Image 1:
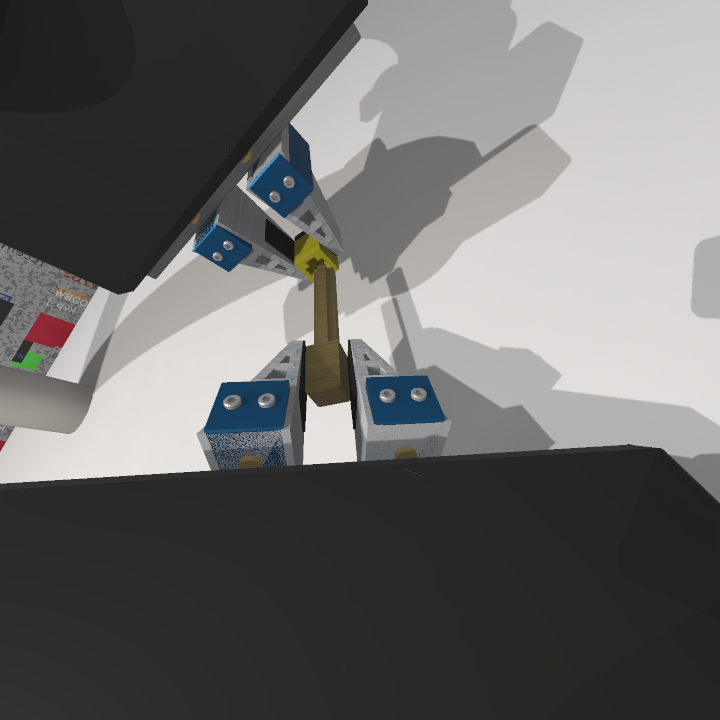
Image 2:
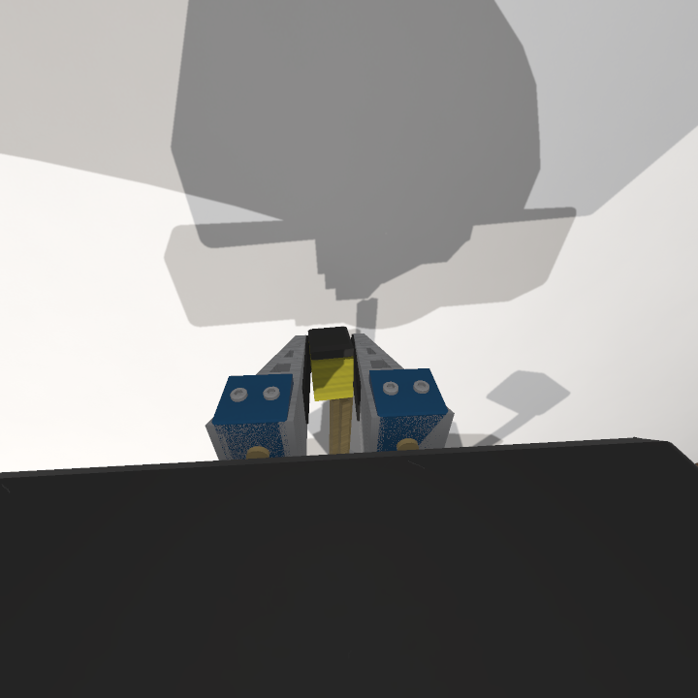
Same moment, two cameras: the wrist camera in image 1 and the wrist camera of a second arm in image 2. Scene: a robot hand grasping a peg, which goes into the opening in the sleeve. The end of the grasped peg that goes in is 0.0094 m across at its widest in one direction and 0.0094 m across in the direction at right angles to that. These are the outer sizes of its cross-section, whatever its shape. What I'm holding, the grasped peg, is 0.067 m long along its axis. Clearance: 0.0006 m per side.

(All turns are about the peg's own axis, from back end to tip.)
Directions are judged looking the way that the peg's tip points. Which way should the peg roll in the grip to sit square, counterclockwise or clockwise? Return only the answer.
clockwise

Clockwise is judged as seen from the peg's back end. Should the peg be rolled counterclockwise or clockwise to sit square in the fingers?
clockwise

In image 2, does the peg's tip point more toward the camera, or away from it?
toward
